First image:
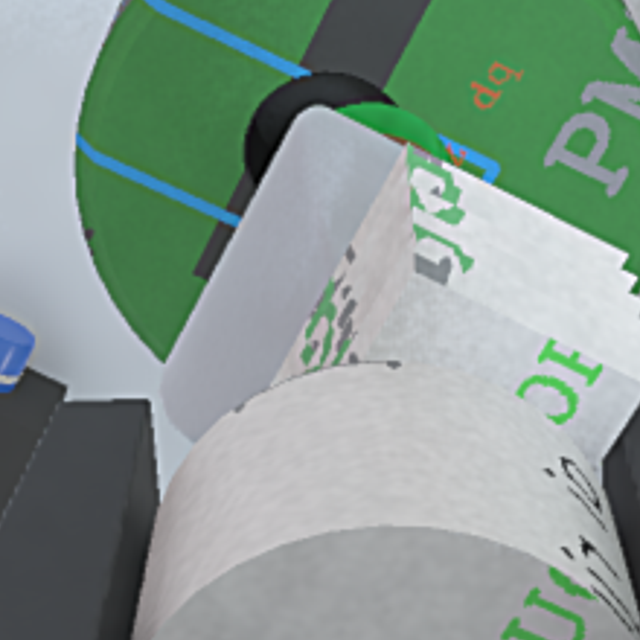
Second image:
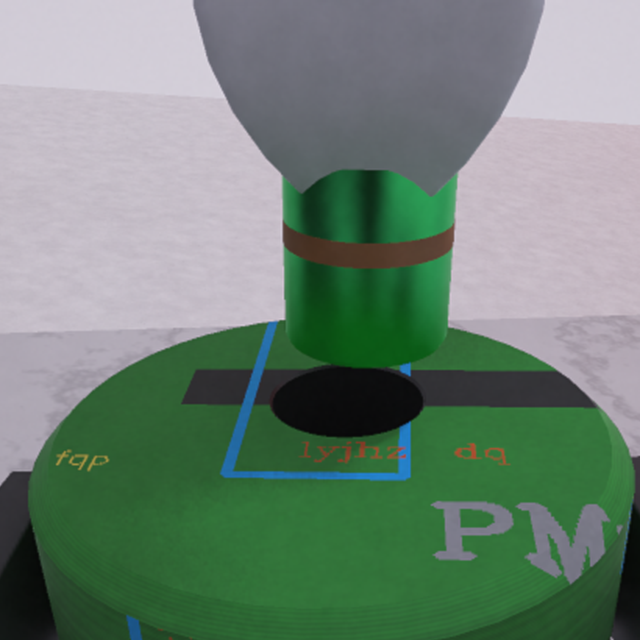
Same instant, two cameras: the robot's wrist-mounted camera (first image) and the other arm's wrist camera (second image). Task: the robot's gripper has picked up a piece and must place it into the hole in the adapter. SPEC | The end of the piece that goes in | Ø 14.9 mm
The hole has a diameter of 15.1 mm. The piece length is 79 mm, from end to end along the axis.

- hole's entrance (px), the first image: (328, 154)
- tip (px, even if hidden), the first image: (370, 183)
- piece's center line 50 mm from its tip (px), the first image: (379, 456)
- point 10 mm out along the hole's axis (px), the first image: (327, 194)
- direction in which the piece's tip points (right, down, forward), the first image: [-0.02, -0.41, 0.91]
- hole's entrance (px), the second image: (347, 397)
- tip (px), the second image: (365, 334)
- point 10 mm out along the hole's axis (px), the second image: (345, 304)
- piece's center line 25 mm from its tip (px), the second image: (372, 45)
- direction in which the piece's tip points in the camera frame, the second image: [0.00, 0.87, 0.48]
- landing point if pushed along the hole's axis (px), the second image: (366, 413)
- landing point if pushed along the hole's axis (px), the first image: (368, 149)
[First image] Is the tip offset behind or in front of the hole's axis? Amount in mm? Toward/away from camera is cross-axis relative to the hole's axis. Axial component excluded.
in front, 0.4 mm
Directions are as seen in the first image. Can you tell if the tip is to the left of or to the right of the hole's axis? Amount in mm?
right, 3.7 mm
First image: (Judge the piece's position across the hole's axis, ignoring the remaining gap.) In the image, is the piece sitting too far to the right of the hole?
Yes
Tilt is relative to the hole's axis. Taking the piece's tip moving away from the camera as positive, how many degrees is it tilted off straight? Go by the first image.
2°
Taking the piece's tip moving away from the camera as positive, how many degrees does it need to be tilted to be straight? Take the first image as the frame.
-2°
